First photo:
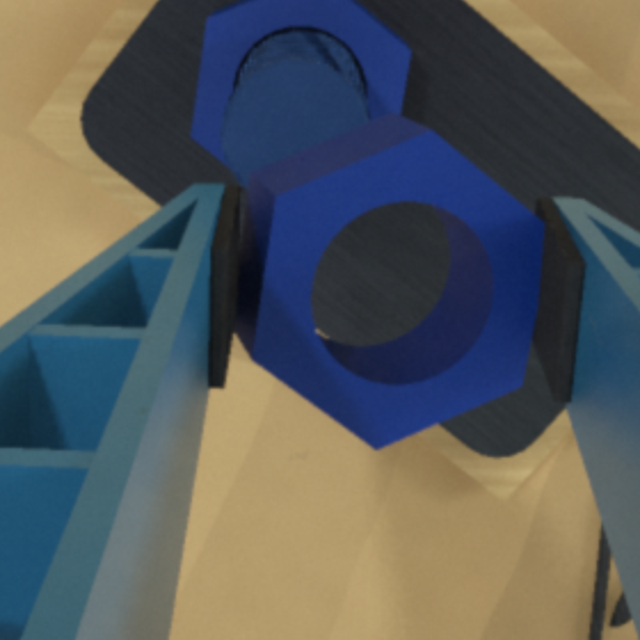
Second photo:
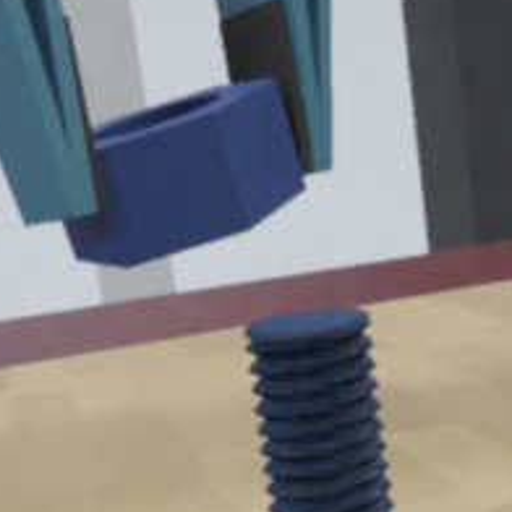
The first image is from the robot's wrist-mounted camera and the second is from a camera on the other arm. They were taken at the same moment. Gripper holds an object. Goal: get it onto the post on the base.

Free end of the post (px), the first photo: x=295, y=134
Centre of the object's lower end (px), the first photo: x=367, y=262
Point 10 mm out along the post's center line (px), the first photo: x=294, y=149
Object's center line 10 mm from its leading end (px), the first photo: x=393, y=285
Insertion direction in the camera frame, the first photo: [0.02, -0.29, 0.96]
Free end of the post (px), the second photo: x=305, y=319
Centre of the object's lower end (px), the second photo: x=190, y=226
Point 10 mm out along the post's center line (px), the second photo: x=294, y=236
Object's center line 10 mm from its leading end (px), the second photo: x=164, y=146
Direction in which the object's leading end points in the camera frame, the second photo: [0.29, 0.88, 0.37]
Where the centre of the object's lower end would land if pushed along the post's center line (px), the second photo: x=206, y=328
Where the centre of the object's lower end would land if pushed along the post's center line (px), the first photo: x=363, y=236
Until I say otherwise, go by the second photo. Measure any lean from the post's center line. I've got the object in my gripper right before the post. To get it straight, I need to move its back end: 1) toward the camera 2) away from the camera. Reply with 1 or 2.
2
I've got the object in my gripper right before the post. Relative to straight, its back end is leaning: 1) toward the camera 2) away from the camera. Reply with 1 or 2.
1
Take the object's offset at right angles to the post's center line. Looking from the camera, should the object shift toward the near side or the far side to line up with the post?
Near side
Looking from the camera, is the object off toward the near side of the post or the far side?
Far side
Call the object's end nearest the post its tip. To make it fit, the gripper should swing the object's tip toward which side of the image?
Left
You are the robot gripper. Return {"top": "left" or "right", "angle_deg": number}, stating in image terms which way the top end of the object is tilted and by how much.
{"top": "left", "angle_deg": 9}
